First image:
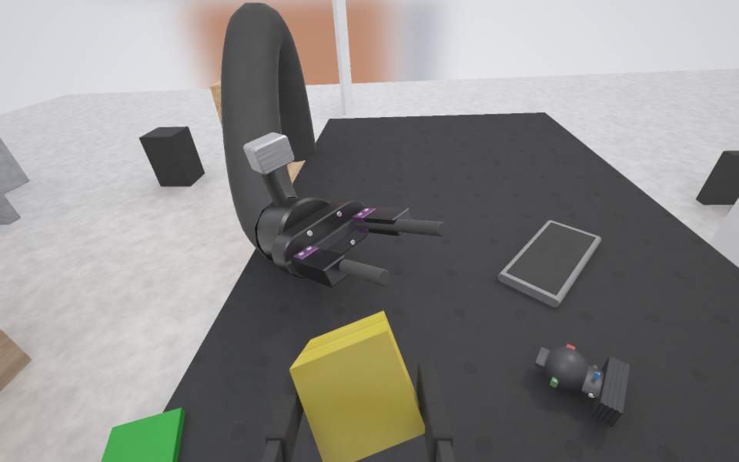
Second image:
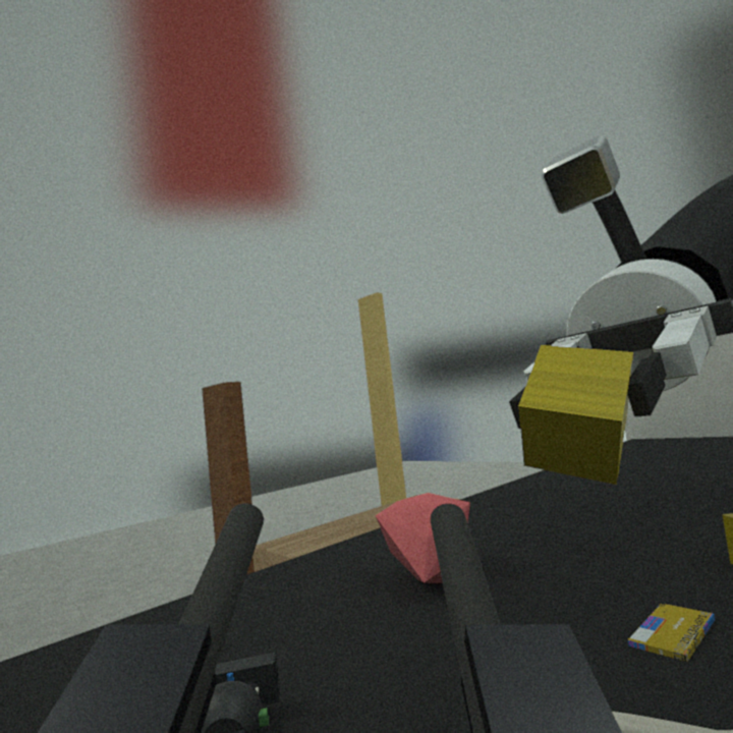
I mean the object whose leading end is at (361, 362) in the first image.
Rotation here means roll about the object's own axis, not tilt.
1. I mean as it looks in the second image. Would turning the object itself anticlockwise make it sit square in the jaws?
Yes
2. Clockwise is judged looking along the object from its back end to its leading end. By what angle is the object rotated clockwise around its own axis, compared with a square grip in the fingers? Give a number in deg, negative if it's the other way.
-21.3
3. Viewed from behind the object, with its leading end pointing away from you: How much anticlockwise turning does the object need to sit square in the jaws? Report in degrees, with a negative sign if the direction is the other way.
-21.3
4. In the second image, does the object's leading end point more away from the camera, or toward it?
Toward
